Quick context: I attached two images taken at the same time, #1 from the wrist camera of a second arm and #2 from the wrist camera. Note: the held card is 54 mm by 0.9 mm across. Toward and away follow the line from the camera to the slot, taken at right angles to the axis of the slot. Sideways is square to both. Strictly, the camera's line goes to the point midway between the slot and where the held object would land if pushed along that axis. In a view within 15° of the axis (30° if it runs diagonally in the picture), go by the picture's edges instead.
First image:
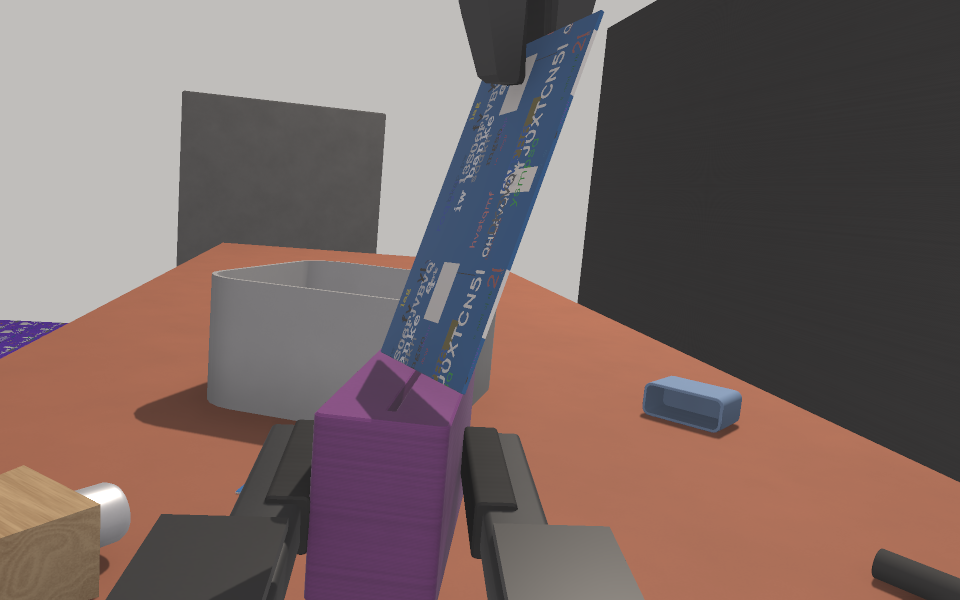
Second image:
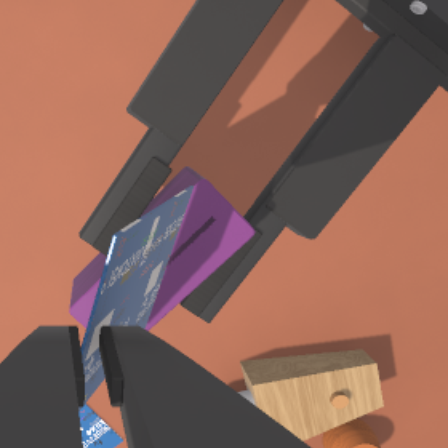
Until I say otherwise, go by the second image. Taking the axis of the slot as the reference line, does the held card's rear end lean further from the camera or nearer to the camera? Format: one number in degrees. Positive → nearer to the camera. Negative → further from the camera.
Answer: 8
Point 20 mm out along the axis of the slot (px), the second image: (161, 289)
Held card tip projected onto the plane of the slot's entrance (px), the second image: (166, 257)
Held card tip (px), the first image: (416, 370)
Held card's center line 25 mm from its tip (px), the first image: (453, 272)
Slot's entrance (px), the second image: (156, 273)
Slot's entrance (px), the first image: (412, 378)
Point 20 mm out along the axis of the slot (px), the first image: (419, 298)

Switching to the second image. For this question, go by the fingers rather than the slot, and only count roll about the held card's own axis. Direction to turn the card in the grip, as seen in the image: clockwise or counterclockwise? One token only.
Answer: counterclockwise

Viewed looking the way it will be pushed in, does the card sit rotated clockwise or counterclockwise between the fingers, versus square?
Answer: clockwise
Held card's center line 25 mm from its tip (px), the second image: (149, 278)
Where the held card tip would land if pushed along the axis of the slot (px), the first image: (415, 386)
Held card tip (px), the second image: (167, 260)

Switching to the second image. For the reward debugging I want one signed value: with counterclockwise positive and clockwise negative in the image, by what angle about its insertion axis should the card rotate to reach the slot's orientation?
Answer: -29°

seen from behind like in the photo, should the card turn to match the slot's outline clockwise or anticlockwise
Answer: clockwise
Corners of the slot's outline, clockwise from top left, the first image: (425, 355), (432, 355), (395, 410), (387, 409)
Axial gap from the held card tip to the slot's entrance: 3.8 mm

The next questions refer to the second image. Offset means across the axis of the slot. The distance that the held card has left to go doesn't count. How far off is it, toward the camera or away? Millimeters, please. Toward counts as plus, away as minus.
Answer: +4.2 mm

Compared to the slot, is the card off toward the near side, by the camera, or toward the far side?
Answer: Toward the near side, 4.2 mm.
